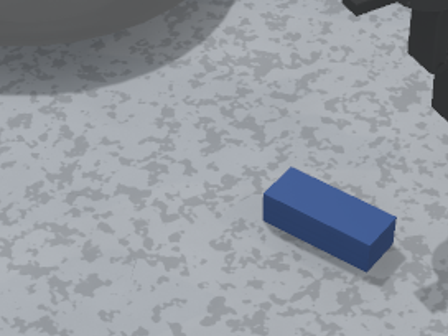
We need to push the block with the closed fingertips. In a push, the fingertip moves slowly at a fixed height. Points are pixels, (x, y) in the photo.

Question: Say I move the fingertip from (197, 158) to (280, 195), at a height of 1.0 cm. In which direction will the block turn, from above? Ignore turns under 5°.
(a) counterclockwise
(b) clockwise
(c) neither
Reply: c
